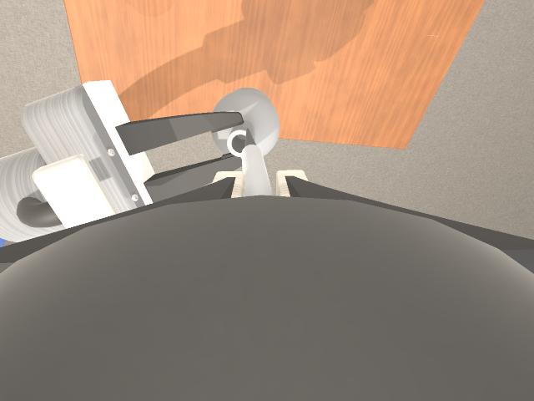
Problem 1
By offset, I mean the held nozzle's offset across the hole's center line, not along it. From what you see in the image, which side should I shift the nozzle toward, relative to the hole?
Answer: The left

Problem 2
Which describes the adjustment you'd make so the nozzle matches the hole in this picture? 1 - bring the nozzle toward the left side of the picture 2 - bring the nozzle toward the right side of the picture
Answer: 1

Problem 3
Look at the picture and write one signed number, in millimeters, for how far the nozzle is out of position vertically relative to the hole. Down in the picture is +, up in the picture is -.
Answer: -9.5 mm

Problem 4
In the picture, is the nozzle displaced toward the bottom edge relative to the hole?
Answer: No

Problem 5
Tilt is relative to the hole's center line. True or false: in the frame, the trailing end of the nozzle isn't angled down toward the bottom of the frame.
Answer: False

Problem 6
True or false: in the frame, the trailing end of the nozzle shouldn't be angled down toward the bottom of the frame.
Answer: True

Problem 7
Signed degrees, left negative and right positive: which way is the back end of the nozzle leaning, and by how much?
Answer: +4°
